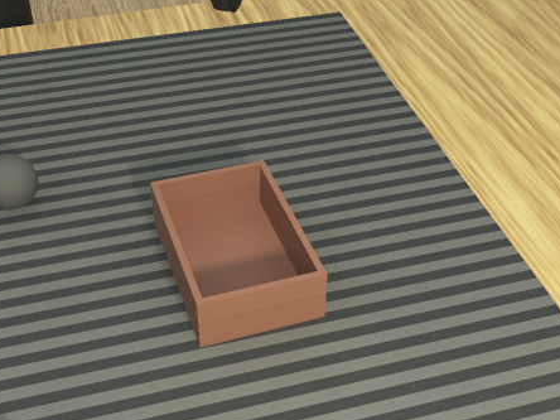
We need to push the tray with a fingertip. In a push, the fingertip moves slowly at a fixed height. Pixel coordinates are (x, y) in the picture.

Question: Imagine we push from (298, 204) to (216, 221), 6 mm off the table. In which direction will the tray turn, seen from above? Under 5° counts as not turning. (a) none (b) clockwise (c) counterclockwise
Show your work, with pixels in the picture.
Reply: In the picture, it goes mostly left.
The center of mass is at (234, 252). Projected to the push's height, it's at (234, 259).
The push's line passes above the center of mass.
Pushing left, above the center of mass, turns it counterclockwise.
Answer: c
